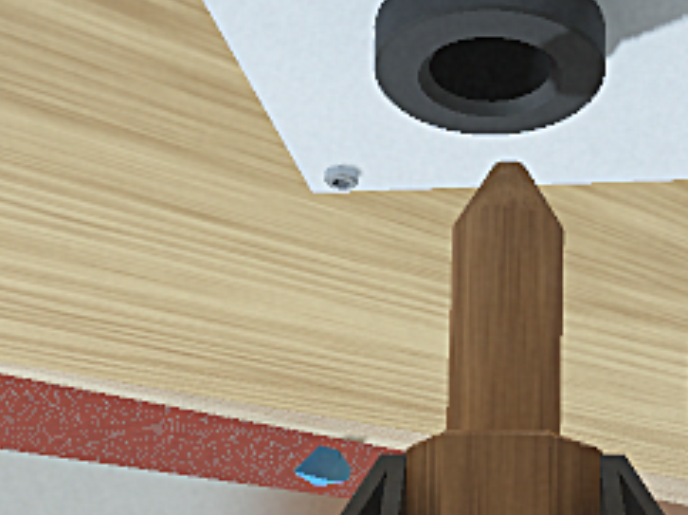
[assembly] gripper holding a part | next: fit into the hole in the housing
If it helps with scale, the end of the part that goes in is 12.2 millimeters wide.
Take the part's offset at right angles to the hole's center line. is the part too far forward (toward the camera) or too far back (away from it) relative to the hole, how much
too far back, 3.2 mm

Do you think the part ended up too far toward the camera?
No

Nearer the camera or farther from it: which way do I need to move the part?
Nearer the camera.

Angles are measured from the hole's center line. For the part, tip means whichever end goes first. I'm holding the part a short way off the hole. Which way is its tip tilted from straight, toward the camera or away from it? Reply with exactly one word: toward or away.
toward

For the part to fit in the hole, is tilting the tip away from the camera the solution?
Yes

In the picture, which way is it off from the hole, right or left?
right

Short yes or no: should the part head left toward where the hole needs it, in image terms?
Yes

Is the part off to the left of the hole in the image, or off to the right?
It's off to the right.
